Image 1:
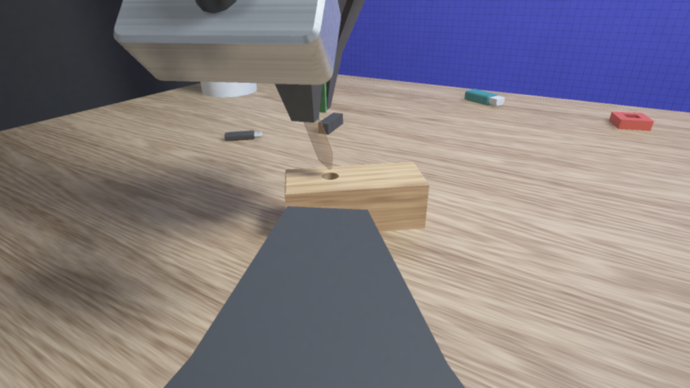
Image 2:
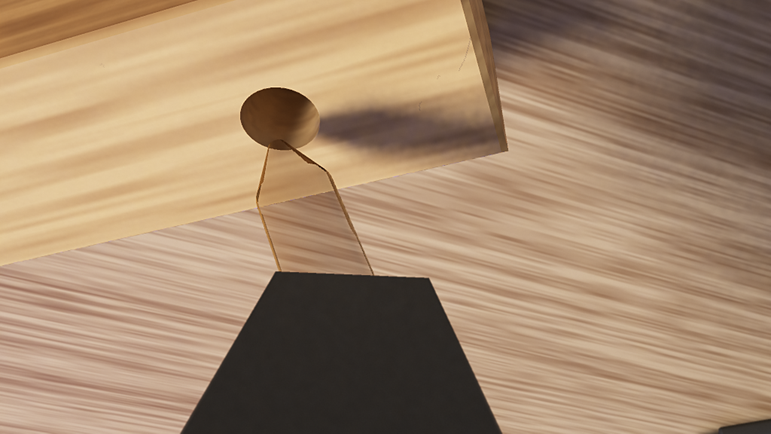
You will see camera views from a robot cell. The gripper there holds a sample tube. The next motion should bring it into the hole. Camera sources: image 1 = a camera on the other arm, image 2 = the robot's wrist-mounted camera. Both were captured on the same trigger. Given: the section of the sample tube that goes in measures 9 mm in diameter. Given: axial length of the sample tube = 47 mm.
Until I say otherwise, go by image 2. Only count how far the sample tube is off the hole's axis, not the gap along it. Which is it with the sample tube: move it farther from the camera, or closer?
Move it closer to the camera, 0.8 mm.

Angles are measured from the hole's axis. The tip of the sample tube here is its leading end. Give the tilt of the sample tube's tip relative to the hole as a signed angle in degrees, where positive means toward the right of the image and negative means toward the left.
-20°
